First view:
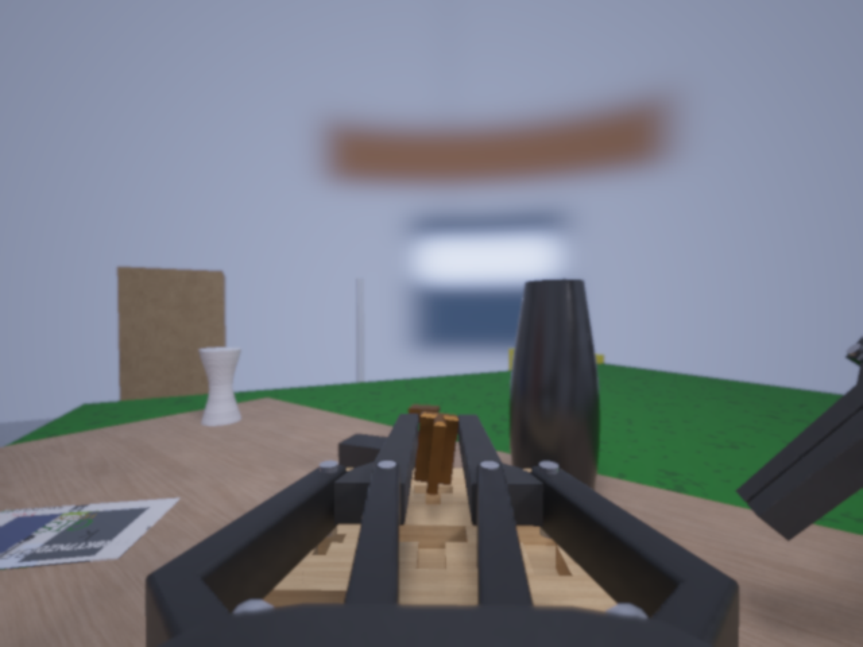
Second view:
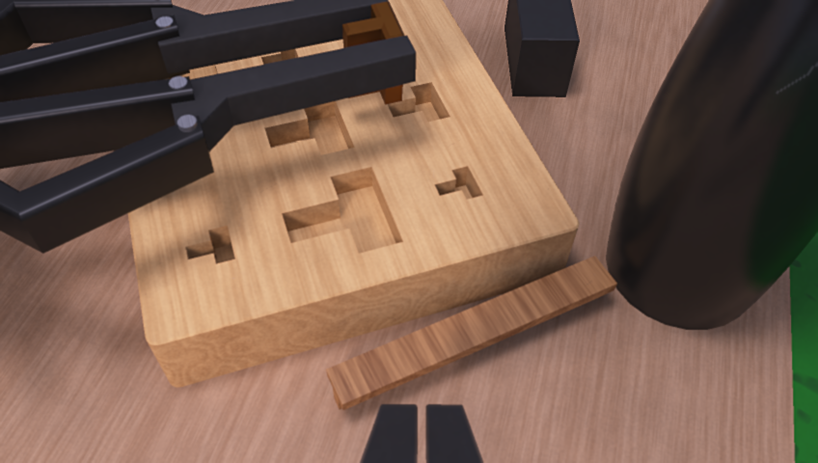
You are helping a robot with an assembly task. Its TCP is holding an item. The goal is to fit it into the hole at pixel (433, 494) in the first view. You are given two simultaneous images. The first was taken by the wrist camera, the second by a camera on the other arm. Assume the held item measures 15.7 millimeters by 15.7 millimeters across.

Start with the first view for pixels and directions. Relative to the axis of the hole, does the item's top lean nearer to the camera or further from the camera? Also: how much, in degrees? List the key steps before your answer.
If it were straight, the item would be seen about 66° from end-on
It's seen about 66° from end-on
Its top leans 66 - 66 = 0°
Final answer: 0 deg
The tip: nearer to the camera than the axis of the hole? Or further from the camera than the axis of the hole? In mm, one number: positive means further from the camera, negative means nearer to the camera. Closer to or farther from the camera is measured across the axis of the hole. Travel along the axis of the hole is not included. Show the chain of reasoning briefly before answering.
The first view: tip at (432, 487), hole at (433, 494)
The second view: tip at (370, 90), hole at (415, 104)
Let g be the gap along the axis, d the offset away from the first view's camera, and s the offset to the right in the first view
s ≈ -0.5 mm
In the first view it looks 2.7 mm out along the axis: 0.9 g + 0.43 d = 2.7
In the second view it looks -14.5 mm across the axis (right is positive): 0.93 d + 0.36 s = -14.5
Solving: g = 10.4 mm, d = -15.4 mm
Final answer: -15.4
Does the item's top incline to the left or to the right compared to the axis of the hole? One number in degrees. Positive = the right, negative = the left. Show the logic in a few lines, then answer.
Tip at (432, 487)
20 mm back along its center line: (437, 438)
If it were straight, that would be at (431, 437)
The difference has a component of 5.8 px to the right
At about 2.49 px/mm, that's 5.8 / 2.49 = 2.3 mm
Its top leans asin(2.3 / 20) = 7° that way, so its tip points to the left
Final answer: 7
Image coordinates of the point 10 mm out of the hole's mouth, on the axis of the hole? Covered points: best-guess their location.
(433, 472)
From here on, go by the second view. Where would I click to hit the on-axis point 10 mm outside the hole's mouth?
(416, 81)
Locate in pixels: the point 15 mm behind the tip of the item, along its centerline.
(370, 56)
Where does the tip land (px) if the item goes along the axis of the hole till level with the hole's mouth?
(371, 114)
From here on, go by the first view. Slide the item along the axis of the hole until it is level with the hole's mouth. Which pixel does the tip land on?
(432, 512)
